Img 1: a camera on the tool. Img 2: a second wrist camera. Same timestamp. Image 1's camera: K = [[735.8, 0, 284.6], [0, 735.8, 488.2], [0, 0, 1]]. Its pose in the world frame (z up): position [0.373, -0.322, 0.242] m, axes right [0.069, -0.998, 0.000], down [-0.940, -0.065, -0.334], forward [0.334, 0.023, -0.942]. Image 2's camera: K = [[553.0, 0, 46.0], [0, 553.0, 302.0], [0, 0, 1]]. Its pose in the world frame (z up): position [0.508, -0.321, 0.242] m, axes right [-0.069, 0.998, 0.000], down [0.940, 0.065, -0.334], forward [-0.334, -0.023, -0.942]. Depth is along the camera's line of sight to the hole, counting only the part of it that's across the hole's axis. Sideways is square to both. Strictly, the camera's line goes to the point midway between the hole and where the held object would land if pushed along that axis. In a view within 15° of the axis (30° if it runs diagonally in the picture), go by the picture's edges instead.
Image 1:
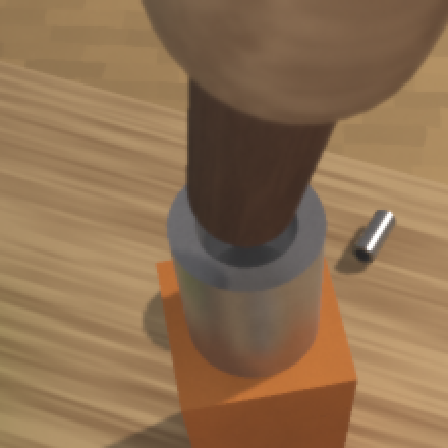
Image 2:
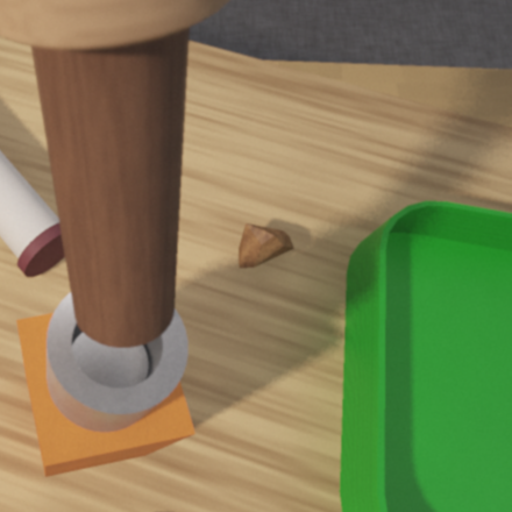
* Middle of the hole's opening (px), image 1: [246, 224]
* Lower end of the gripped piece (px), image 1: [243, 190]
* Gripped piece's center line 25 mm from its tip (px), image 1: [257, 128]
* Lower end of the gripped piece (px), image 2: [123, 307]
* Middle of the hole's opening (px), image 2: [117, 342]
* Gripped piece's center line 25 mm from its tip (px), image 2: [118, 215]
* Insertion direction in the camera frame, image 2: [0.00, 0.33, 0.94]
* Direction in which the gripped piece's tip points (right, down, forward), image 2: [0.14, 0.65, 0.75]
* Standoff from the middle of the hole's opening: 1.40 cm
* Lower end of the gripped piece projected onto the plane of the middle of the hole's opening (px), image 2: [115, 327]
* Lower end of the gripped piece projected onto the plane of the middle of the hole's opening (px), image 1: [247, 239]
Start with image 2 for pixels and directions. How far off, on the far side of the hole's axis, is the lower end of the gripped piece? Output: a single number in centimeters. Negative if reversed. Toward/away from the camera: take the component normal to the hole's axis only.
0.34
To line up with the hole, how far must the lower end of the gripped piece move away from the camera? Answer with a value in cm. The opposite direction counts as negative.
-0.34
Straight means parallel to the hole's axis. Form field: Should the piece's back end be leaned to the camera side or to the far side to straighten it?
The back end should be leaned 16.5° to the camera side.
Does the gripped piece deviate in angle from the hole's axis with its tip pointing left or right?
Right
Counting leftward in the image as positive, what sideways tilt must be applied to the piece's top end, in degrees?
-16.1°
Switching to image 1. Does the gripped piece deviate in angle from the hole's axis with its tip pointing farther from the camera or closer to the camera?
Farther
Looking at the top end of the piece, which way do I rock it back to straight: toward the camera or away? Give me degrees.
Away from the camera, 22.0°
